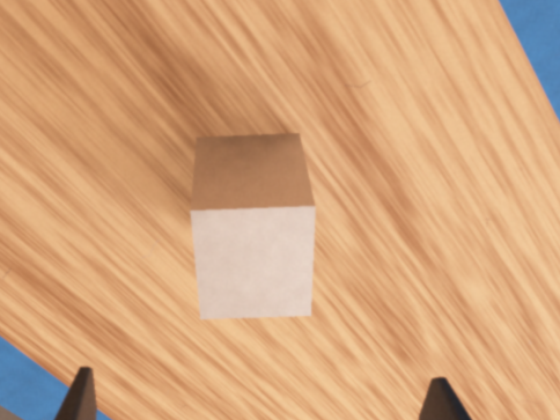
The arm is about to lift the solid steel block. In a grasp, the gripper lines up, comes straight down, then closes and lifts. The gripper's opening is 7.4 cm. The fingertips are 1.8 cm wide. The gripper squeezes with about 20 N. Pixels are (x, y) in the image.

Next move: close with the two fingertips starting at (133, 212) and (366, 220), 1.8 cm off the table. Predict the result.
It's held firmly, and lifts cleanly.
